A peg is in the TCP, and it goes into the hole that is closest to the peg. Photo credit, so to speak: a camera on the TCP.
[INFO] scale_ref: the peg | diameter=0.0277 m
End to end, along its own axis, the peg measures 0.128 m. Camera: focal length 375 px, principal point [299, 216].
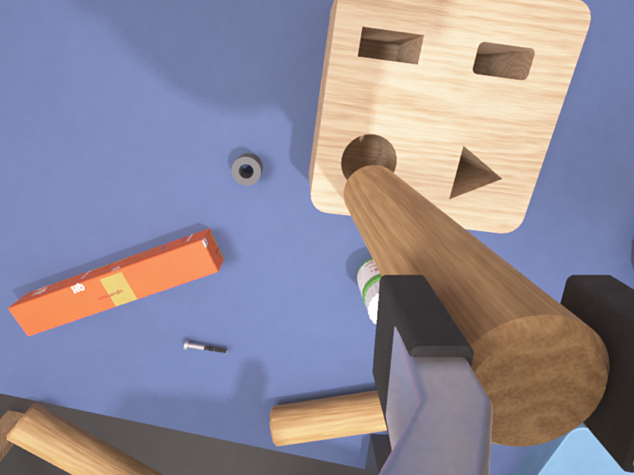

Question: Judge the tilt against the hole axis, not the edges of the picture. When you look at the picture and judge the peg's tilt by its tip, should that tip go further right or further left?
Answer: The tip should go further right.

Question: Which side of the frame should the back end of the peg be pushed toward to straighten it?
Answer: Left

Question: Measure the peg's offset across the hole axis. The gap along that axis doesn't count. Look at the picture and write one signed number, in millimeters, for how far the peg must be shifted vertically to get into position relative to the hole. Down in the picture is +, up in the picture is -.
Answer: -13 mm

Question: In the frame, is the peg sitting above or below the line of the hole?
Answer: Below
